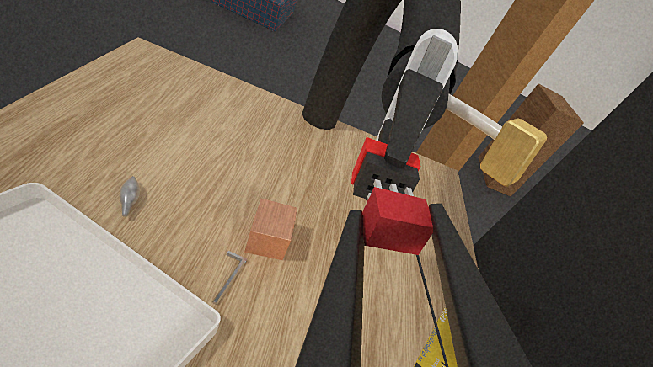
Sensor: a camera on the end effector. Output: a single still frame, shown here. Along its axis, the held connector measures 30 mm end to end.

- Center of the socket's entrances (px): (385, 187)
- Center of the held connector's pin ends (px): (389, 192)
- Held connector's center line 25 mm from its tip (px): (398, 229)
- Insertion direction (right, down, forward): [-0.02, -0.57, 0.82]
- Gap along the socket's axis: 25.4 mm
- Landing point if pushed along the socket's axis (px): (387, 165)
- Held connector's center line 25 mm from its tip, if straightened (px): (391, 226)

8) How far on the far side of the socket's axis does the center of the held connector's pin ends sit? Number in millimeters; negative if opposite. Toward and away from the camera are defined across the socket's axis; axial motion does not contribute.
-14.3

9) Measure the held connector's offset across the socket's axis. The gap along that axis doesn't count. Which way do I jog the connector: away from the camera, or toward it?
away

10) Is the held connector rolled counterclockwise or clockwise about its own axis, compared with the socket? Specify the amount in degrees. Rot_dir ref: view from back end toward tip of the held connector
Clockwise, 1°

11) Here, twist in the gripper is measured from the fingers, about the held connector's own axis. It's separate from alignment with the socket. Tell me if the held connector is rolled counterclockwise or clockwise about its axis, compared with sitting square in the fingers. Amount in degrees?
Clockwise, 27°

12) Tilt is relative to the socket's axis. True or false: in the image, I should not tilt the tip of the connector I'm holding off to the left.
True

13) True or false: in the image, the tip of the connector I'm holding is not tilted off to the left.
False

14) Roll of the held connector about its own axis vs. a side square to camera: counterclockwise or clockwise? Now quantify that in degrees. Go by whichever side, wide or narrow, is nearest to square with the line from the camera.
Clockwise, 34°

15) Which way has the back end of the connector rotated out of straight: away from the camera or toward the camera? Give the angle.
Away from the camera, 4°

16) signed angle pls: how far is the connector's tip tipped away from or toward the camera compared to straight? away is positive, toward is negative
-4°
